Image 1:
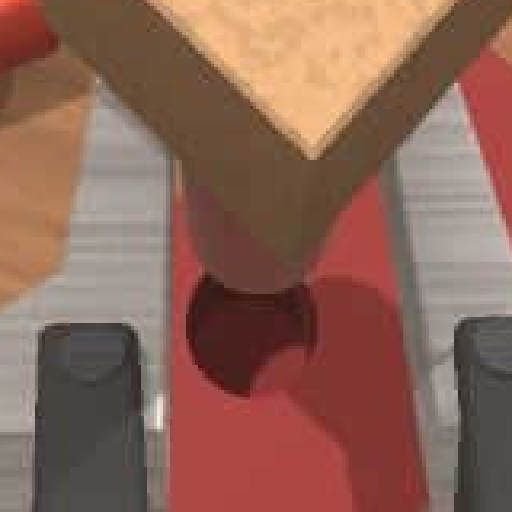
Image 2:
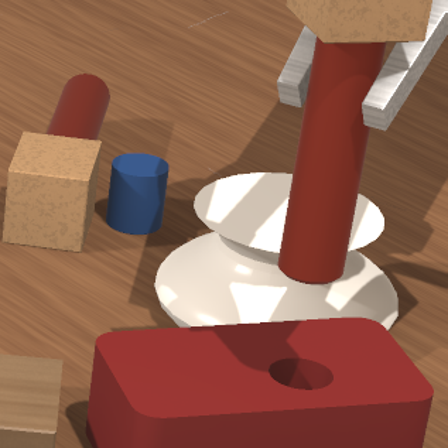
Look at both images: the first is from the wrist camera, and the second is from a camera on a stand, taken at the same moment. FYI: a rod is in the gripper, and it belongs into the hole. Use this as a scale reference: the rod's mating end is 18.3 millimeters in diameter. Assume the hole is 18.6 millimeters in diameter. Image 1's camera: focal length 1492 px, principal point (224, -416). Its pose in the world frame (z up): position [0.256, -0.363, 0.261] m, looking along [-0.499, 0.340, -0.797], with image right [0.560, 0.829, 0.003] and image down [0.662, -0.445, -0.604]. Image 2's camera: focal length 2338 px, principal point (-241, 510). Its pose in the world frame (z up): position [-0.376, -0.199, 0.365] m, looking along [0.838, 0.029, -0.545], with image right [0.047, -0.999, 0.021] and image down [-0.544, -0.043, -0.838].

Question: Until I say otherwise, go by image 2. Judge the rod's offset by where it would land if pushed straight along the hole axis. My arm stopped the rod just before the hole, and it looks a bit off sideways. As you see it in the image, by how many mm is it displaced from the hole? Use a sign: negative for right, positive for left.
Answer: +2 mm
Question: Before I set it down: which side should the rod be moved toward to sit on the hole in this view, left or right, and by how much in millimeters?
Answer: Right, 2 millimeters
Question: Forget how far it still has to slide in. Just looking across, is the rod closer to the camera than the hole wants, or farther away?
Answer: closer
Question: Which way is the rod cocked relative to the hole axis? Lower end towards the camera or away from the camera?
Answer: Towards
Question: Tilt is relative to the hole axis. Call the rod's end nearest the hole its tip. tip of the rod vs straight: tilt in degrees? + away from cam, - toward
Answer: -2°
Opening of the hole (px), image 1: (251, 323)
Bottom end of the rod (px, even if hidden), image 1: (258, 217)
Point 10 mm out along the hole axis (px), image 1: (252, 308)
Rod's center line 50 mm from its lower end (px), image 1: (271, 99)
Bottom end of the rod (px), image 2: (309, 272)
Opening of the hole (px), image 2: (301, 373)
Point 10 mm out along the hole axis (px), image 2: (306, 343)
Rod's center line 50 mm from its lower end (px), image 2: (339, 105)
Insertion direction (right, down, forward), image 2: [-0.02, 0.84, 0.55]
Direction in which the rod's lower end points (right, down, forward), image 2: [-0.04, 0.85, 0.52]
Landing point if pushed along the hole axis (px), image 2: (291, 380)
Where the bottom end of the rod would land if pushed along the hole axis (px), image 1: (253, 281)
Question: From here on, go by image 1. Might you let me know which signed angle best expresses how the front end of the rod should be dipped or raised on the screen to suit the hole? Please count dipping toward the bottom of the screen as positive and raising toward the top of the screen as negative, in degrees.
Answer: +2°
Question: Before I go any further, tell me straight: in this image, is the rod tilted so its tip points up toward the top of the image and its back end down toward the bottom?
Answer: Yes
